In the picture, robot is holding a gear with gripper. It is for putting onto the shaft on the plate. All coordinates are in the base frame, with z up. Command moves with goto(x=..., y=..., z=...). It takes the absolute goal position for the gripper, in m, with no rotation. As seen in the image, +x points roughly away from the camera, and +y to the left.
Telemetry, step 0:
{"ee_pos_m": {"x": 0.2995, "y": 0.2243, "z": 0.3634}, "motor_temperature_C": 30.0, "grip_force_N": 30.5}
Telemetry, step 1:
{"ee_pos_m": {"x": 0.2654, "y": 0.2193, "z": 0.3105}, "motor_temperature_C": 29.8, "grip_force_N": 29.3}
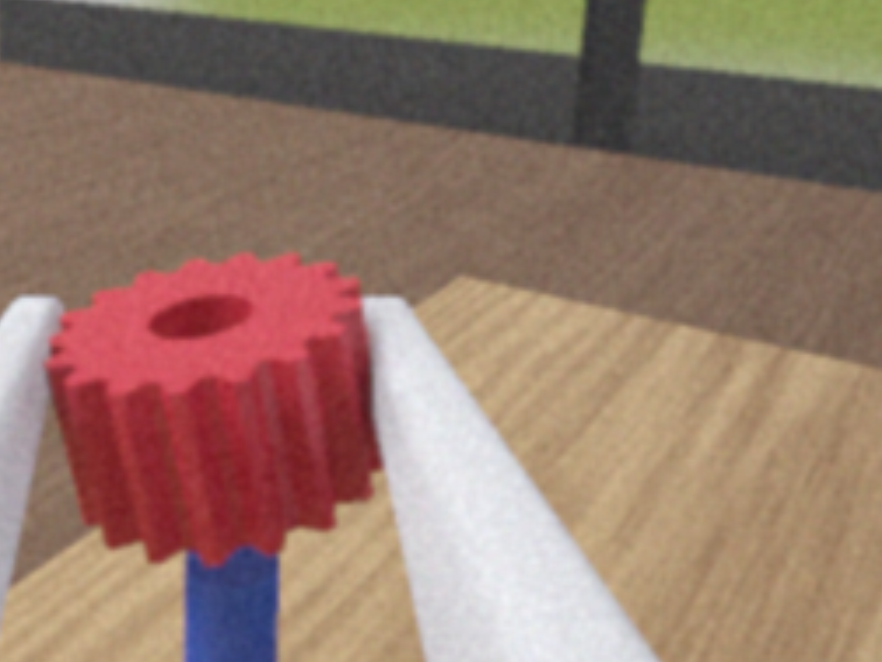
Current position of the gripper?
{"x": 0.2654, "y": 0.2193, "z": 0.3105}
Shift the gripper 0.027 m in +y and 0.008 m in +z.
goto(x=0.2654, y=0.2463, z=0.3185)
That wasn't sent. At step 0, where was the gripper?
{"x": 0.2995, "y": 0.2243, "z": 0.3634}
